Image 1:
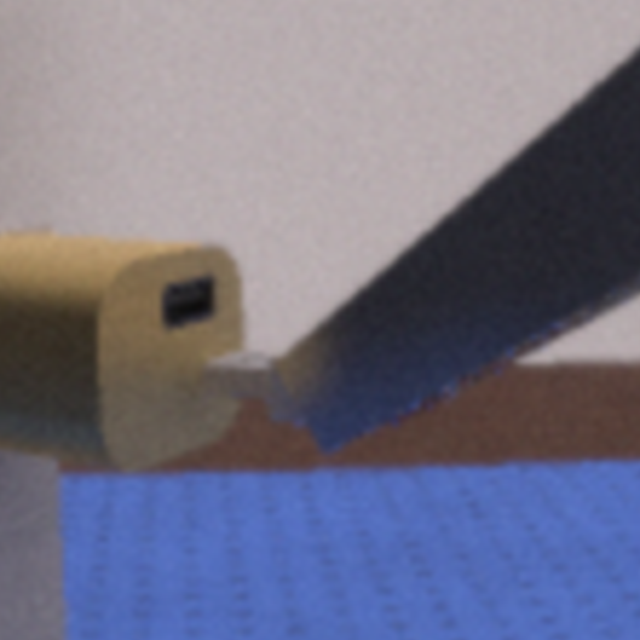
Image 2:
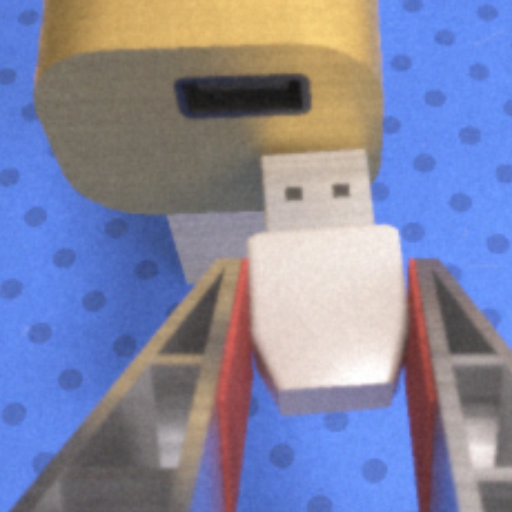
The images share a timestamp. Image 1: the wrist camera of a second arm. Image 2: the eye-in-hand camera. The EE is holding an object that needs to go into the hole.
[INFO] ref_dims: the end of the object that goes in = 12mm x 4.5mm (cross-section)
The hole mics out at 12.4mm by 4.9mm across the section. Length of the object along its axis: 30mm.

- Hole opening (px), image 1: (190,302)
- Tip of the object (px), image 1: (219,372)
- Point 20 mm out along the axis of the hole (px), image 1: (311,312)
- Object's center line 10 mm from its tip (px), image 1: (279,377)
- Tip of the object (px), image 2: (313,162)
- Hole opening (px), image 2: (243,96)
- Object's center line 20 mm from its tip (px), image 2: (328,314)
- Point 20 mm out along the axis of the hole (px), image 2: (242,259)
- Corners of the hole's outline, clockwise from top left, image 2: (181,83), (301,79), (303,109), (188,113)
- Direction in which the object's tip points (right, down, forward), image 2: [-0.08, -0.90, 0.44]
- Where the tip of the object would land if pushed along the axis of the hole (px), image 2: (313,159)
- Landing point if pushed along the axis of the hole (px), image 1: (217,371)

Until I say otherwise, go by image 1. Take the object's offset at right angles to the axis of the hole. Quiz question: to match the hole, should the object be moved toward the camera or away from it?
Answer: Toward it

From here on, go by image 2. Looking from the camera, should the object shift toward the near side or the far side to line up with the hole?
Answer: Near side

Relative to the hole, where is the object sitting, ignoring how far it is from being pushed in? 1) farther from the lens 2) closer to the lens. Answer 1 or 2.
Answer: 1

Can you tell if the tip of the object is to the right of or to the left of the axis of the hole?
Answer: Right

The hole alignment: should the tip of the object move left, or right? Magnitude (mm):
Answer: 7.7 mm left
